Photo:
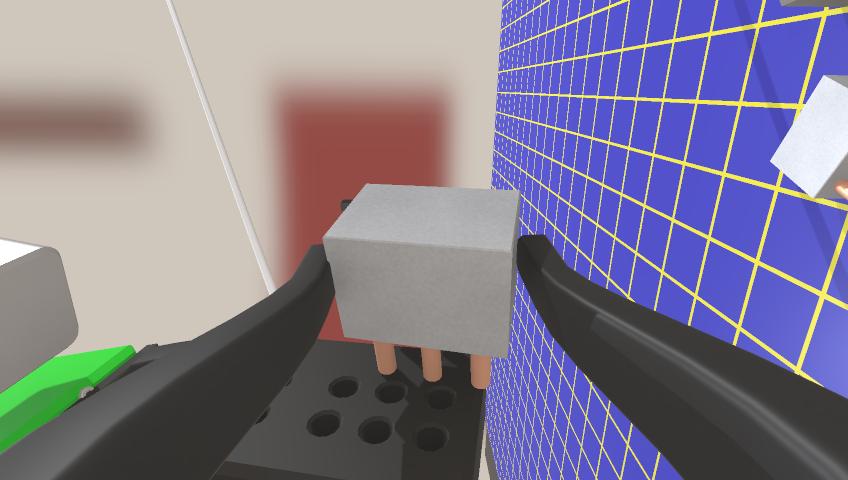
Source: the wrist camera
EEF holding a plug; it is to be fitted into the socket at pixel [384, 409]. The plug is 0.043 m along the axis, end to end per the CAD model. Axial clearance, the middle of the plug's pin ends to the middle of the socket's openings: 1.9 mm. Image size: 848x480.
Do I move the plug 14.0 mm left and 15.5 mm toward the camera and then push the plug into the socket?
No. Tilt the plug's rear end 10° away from the camera, pivoting on its leading end. Twist it 3° counterclockwise, as seen from its rear end. Then make that move, and guide it straight in.
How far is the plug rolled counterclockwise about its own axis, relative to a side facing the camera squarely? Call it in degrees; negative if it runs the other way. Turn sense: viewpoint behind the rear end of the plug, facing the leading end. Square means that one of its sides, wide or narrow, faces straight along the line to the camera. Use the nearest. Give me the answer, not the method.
-15
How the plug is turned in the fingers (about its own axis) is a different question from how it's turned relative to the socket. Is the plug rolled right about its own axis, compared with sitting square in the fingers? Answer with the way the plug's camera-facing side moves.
no
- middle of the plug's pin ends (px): (437, 356)
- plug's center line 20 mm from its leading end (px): (433, 297)
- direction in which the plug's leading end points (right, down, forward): [0.07, 0.85, 0.53]
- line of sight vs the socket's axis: 47°
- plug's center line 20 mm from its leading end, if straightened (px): (435, 288)
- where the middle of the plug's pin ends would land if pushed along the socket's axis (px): (438, 362)
